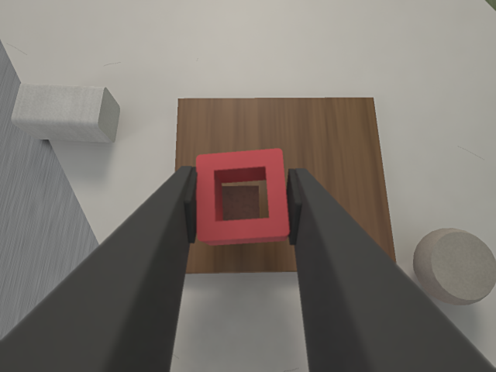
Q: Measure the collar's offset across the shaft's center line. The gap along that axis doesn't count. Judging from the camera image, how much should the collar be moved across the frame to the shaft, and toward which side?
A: 2 mm toward the left

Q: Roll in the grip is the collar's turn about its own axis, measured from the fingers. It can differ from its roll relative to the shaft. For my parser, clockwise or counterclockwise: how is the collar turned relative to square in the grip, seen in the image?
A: counterclockwise

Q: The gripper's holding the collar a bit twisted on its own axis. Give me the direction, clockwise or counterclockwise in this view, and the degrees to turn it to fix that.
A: Clockwise, 4°

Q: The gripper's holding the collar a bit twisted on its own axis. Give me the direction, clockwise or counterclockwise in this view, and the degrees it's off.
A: Counterclockwise, 4°

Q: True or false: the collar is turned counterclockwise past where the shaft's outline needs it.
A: True

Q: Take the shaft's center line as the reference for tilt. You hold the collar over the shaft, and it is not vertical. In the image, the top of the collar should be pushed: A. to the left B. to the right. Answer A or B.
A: B

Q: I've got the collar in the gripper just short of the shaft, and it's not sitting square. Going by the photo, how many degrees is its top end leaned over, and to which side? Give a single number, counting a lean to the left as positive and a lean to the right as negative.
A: 6°

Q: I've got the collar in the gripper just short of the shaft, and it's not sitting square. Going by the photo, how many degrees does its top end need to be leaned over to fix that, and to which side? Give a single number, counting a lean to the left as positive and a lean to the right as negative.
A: -6°
